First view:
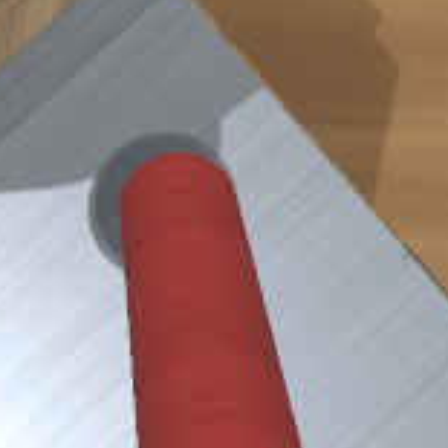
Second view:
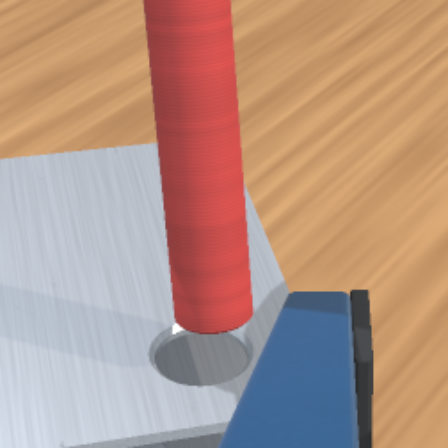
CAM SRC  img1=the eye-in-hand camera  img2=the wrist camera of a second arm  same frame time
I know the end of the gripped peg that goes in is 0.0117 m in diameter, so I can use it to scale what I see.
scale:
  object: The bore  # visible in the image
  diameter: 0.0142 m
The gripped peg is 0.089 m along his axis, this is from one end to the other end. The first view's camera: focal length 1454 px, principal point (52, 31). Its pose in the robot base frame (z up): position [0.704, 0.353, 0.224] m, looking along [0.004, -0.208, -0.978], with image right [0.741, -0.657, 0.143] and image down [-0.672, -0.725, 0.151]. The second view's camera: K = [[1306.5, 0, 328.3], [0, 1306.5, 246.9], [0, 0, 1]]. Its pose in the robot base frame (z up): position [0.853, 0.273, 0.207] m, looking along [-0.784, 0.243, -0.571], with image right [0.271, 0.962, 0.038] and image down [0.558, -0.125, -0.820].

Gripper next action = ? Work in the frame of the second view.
Tilt the gripped peg's back end 4° to the right and 12° toward the viewer, pivoting on its leading end. Move the gripped peg 2.0 mm to the left and 1.1 mm away from the viewer. Then guide it straight in.
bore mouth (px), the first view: (163, 206)
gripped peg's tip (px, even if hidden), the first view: (178, 203)
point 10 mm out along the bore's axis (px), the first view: (185, 234)
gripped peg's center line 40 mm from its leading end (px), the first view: (216, 436)
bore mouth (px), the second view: (201, 351)
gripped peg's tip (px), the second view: (214, 318)
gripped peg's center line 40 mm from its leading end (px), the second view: (191, 55)
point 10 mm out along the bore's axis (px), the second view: (200, 299)
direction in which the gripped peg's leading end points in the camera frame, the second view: [0.04, 0.92, 0.39]
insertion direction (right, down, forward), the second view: [-0.04, 0.82, 0.57]
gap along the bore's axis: 7.2 mm
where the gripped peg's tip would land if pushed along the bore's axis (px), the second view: (214, 356)
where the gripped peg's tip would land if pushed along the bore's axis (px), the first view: (162, 185)
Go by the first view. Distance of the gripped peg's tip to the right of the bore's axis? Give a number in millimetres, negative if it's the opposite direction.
-0.1
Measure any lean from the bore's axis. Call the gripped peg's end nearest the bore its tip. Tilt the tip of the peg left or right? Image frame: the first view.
Left
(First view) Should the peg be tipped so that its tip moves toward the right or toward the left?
Its tip should move toward the left.
